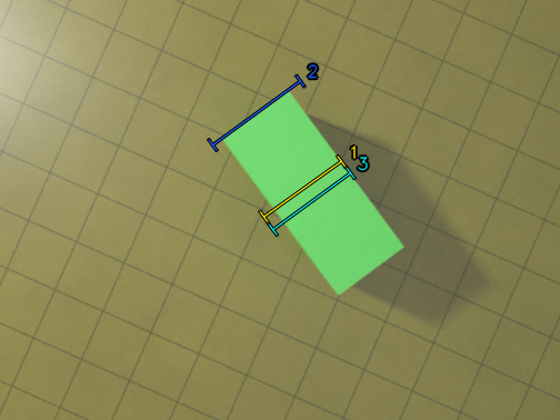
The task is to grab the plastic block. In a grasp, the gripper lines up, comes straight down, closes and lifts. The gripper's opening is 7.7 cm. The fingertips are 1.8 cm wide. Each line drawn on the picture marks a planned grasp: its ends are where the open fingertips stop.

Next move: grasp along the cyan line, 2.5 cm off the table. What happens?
It's held firmly, and lifts cleanly.
